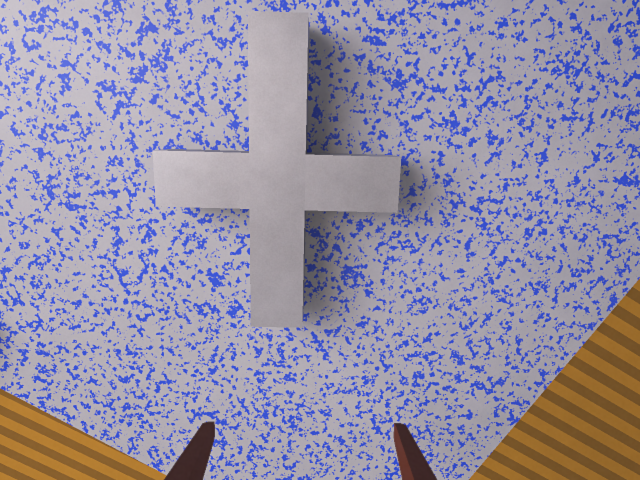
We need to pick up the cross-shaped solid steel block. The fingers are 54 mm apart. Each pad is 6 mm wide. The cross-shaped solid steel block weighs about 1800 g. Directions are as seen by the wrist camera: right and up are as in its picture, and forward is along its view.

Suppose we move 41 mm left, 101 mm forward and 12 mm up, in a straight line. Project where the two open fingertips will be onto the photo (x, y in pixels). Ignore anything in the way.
(182, 323) and (284, 324)

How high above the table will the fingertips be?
43 mm

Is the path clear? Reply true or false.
true

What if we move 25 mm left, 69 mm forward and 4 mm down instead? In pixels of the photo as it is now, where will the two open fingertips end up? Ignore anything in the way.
(196, 372) and (314, 373)
